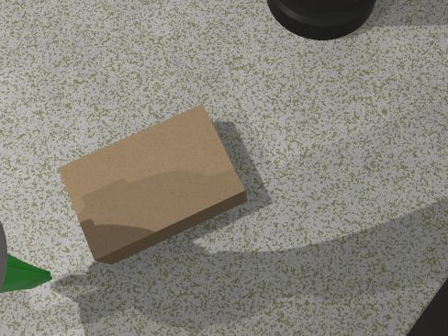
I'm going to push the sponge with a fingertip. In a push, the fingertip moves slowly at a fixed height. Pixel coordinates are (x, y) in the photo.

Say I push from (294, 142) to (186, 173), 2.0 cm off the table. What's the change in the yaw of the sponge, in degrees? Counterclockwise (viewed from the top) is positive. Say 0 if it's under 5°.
0
